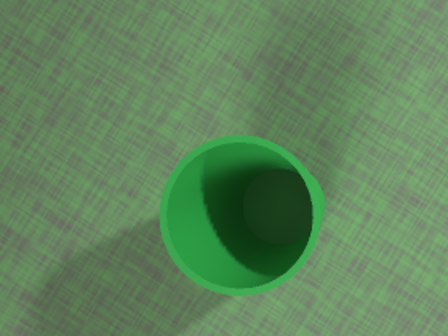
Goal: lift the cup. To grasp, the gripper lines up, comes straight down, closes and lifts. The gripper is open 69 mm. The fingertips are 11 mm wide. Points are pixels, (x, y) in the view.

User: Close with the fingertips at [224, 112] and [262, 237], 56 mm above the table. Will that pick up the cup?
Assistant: Yes.
